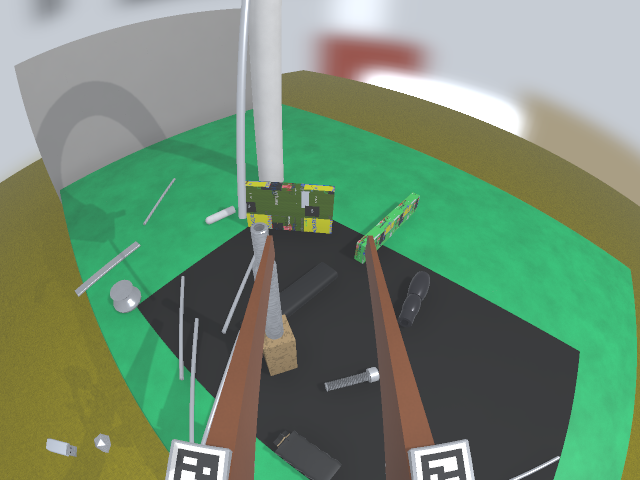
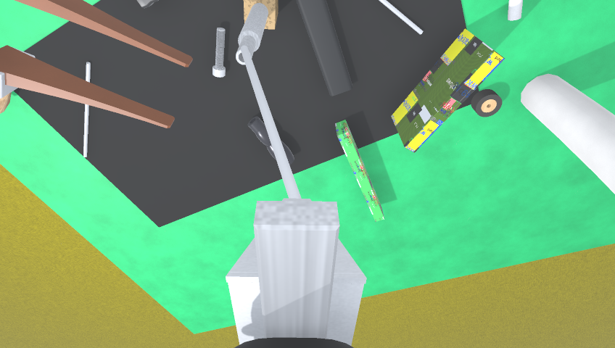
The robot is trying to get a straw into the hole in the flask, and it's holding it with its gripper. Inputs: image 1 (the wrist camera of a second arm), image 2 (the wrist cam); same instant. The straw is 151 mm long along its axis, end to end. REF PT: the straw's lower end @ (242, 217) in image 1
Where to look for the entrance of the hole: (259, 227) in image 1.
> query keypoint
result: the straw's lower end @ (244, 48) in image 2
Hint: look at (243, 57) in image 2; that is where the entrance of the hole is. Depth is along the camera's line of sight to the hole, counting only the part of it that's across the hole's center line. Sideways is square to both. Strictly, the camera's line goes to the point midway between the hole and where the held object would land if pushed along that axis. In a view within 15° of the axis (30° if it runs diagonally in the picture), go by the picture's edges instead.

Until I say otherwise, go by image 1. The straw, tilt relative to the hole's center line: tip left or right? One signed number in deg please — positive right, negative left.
-6
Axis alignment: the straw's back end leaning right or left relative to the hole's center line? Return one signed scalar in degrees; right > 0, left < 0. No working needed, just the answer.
+6
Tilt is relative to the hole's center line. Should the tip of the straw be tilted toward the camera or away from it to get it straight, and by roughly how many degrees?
Away from the camera, 17°
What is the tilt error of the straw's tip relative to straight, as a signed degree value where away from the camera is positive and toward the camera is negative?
-17°
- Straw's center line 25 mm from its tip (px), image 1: (241, 176)
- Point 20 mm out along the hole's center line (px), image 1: (255, 200)
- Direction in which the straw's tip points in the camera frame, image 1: [-0.05, 0.91, 0.42]
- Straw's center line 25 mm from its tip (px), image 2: (250, 68)
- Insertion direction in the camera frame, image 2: [0.01, -0.61, 0.79]
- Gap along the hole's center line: 9 mm
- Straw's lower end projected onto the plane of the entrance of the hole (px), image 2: (245, 44)
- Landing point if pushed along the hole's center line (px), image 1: (244, 228)
